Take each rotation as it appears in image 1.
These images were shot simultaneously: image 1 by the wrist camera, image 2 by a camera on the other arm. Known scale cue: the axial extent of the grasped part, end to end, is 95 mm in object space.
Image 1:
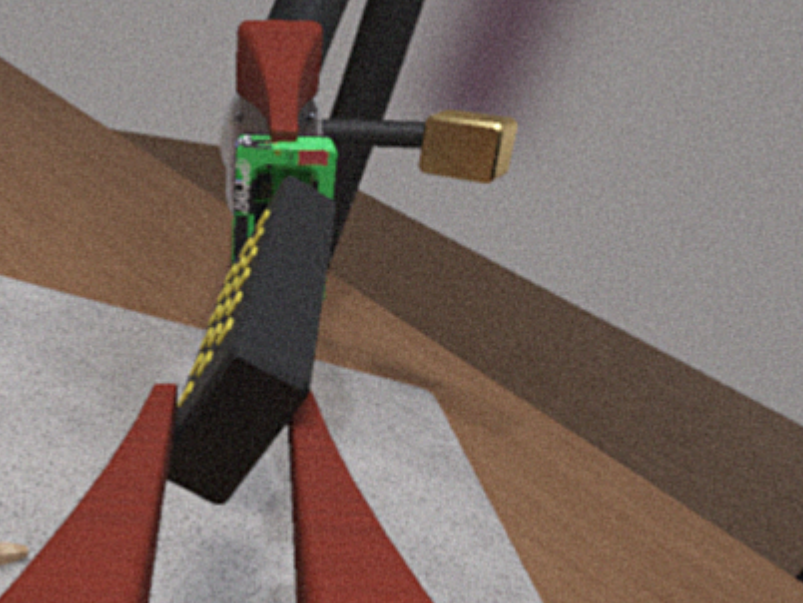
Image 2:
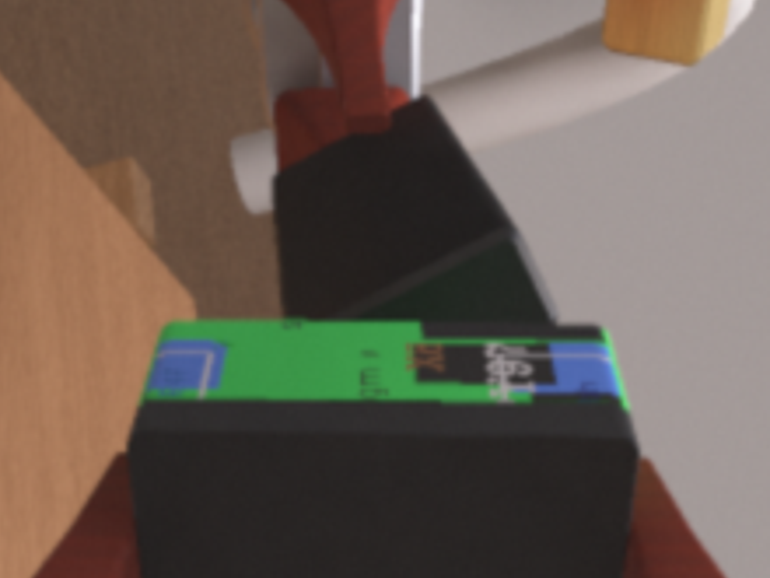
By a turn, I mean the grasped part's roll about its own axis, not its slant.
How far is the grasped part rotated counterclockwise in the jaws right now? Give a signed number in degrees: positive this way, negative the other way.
-26
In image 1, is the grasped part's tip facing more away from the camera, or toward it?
away
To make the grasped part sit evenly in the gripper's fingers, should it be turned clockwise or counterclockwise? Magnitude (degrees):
counterclockwise, 26°
